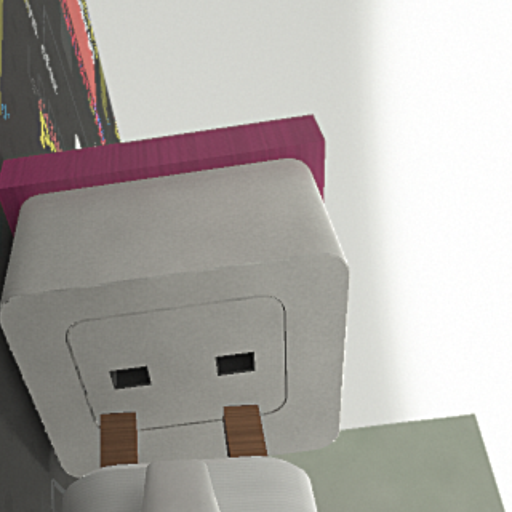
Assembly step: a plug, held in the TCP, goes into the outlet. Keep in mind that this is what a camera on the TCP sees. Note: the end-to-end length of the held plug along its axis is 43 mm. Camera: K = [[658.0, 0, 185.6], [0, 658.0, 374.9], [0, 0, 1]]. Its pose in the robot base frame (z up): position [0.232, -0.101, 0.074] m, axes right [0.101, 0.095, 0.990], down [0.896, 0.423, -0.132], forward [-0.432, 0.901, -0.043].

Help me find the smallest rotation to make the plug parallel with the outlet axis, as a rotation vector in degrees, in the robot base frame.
[0, 0, -4]
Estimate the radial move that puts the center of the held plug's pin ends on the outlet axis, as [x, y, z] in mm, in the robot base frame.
[2.2, 6.4, 0.8]
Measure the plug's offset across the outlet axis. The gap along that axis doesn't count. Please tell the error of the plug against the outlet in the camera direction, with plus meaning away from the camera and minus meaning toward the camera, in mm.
-7 mm
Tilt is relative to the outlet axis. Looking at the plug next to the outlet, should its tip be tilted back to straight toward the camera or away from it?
Its tip should be tilted back away from the camera.
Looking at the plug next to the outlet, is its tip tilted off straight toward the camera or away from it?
Its tip is tilted off toward the camera.
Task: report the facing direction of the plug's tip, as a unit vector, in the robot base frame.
[-0.97, 0.26, 0.00]
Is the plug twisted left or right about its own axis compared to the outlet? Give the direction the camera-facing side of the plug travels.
right
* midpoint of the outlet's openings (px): (182,371)
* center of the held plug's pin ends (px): (179,414)
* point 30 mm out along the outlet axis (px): (193,491)
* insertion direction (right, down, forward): [-0.06, -0.71, 0.70]
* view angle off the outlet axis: 45 deg
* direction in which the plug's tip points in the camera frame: [-0.08, -0.76, 0.65]
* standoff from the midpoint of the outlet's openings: 18 mm
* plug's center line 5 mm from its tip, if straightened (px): (181,435)
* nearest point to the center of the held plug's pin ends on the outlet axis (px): (188,436)
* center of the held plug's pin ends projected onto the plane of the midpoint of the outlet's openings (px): (174,347)
